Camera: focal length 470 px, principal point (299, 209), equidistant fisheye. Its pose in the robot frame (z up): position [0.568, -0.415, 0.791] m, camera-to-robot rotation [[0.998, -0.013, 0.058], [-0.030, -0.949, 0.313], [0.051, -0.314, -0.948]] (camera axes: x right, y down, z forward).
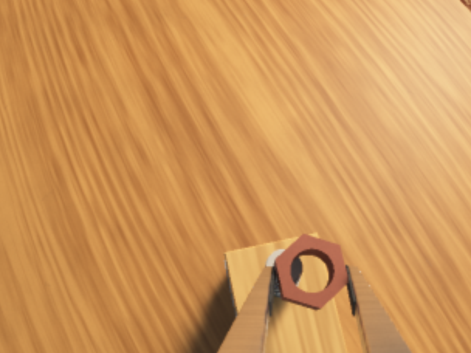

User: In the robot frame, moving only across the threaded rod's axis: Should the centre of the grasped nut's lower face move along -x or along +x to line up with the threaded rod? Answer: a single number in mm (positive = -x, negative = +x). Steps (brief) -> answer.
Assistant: Move right ≈ -7.3 mm, along [1.00, -0.03, 0.00]
Move down in the image ≈ -3.1 mm, along [-0.03, -1.00, 0.00]
x: -7.3 × 1.0 + -3.1 × -0.03 = -7.2 mm
=> +7.2
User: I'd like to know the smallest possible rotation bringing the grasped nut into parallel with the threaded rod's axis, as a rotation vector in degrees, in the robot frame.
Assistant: [-2, -3, 0]
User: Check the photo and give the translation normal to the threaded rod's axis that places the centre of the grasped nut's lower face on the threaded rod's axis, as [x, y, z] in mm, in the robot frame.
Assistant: [-7.2, 3.3, 0.0]
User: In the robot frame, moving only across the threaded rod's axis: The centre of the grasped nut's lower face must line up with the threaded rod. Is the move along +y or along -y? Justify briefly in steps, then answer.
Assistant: Move right ≈ -7.3 mm, along [1.00, -0.03, 0.00]
Move down in the image ≈ -3.1 mm, along [-0.03, -1.00, 0.00]
y: -7.3 × -0.03 + -3.1 × -1.0 = 3.3 mm
=> +y
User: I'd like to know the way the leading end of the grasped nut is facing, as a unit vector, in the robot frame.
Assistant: [-0.05, 0.04, -1.00]
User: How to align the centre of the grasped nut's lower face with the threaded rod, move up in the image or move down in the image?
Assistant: up
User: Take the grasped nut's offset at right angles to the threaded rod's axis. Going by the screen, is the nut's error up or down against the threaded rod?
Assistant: The error is down on the screen.
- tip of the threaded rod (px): (284, 266)
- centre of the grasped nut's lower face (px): (308, 275)
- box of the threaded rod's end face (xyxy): [265, 248, 302, 284]
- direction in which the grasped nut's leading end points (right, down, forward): [-0.10, 0.27, 0.96]
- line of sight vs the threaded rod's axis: 11°
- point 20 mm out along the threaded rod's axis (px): (285, 252)
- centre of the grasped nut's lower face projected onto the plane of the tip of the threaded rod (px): (307, 276)
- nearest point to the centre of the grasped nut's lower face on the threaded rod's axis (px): (284, 265)
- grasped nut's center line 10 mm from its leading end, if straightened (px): (310, 269)
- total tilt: 4°
